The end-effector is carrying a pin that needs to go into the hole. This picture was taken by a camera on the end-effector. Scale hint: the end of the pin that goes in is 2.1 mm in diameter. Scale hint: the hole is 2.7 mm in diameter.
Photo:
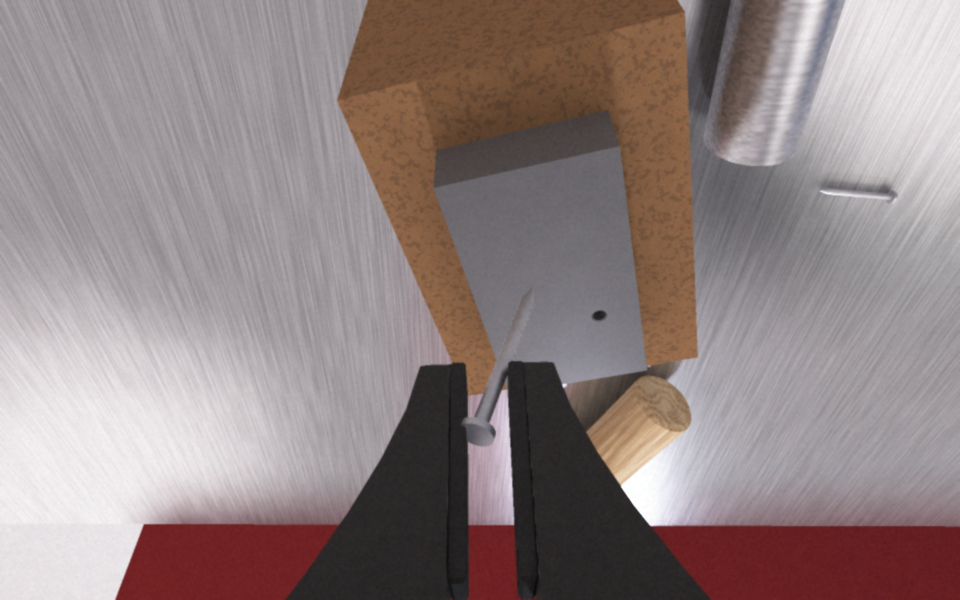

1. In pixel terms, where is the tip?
(532,287)
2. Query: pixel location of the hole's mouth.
(599,316)
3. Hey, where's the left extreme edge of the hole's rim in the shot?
(592,317)
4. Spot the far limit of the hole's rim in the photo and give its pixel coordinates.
(599,320)
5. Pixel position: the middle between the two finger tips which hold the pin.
(487,375)
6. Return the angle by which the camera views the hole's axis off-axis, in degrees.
46 degrees
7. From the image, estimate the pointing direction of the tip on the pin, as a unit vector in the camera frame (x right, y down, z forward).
[0.31, -0.67, 0.67]
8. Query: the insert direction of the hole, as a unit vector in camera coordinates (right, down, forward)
[-0.01, -0.69, 0.72]
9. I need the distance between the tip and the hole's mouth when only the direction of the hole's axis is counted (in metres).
0.0159 m
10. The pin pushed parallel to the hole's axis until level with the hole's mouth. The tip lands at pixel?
(526,224)
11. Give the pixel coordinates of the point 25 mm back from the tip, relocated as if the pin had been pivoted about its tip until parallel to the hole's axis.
(546,422)
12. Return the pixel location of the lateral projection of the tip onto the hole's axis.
(612,379)
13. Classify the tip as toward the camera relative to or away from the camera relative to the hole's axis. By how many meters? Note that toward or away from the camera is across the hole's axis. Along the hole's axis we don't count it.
Toward, 0.0252 m
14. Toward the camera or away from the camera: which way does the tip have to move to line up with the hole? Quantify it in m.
Away, 0.0252 m
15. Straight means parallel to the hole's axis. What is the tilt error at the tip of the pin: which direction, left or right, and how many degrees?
Right, 18°
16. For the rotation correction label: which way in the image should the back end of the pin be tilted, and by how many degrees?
Right, 18°
